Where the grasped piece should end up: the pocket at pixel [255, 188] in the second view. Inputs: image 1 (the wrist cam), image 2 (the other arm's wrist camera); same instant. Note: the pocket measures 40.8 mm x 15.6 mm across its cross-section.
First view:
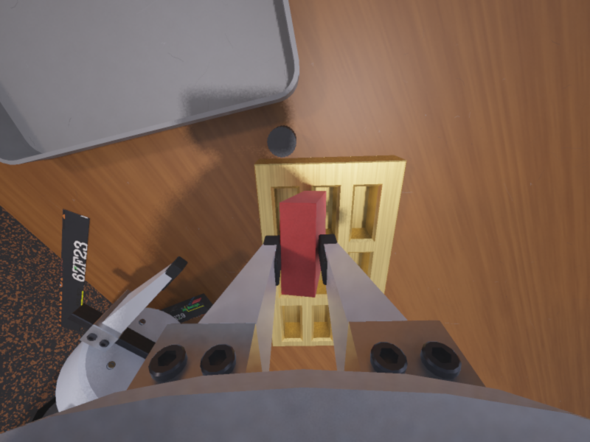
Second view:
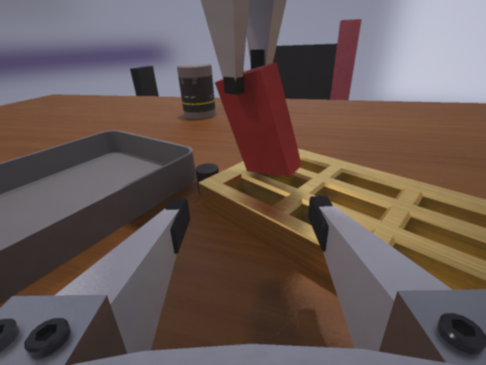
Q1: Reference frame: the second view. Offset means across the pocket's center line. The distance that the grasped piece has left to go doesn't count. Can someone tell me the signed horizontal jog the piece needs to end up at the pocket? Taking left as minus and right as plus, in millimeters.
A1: -12.4 mm

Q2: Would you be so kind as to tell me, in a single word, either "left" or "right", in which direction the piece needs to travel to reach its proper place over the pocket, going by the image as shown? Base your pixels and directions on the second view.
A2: left

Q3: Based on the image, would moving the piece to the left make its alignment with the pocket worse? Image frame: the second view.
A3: No

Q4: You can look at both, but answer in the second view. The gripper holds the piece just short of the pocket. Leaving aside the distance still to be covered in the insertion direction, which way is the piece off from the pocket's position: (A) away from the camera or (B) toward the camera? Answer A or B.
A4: A

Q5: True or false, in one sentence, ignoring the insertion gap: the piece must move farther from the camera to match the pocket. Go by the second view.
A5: False, it must not move farther from the camera.

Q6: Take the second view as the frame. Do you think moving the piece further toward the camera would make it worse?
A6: No

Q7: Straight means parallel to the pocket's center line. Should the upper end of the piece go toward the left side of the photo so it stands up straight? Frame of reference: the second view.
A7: No

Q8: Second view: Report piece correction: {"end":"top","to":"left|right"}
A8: {"end":"top","to":"right"}

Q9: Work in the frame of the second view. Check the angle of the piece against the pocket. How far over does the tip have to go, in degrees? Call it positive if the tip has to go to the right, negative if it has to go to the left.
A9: -16.6°
